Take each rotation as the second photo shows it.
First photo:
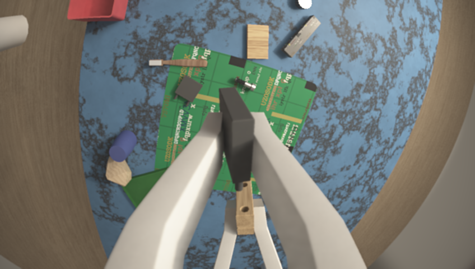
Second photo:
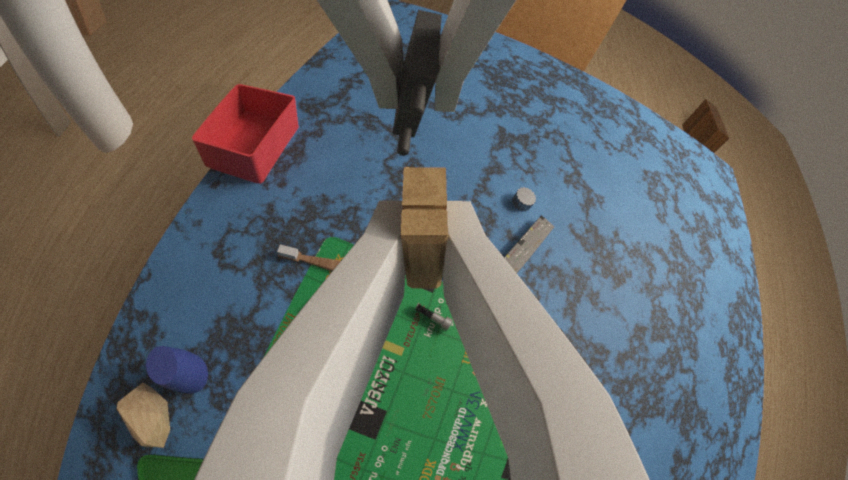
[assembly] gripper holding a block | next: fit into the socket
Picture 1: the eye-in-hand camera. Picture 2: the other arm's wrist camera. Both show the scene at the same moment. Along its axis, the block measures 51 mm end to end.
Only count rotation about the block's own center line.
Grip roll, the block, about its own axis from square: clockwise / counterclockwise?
clockwise
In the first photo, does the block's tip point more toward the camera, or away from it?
away
